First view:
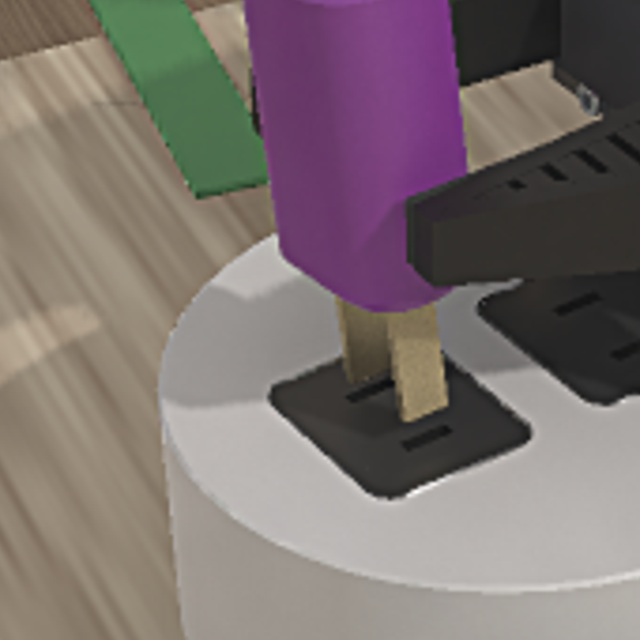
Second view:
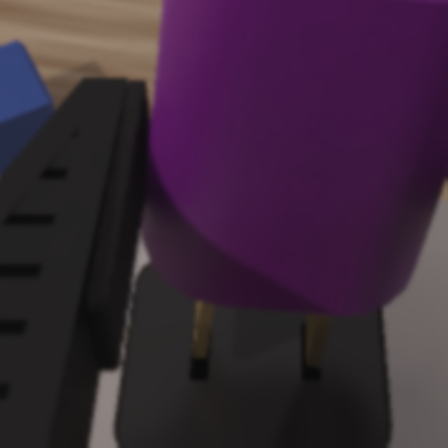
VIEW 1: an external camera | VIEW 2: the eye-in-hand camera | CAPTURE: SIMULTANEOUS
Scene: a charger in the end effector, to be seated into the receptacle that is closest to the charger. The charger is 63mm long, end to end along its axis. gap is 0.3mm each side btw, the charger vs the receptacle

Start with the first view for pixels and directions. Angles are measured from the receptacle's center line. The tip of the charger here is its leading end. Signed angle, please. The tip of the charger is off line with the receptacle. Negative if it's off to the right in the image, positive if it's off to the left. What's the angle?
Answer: -3.8°

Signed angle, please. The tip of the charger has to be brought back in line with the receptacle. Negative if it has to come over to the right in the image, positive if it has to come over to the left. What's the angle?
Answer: 3.8°

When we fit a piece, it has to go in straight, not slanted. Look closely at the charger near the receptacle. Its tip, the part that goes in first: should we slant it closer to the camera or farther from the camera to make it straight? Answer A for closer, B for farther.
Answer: B

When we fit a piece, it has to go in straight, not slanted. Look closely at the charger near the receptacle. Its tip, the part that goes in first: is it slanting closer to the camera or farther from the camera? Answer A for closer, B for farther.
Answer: A
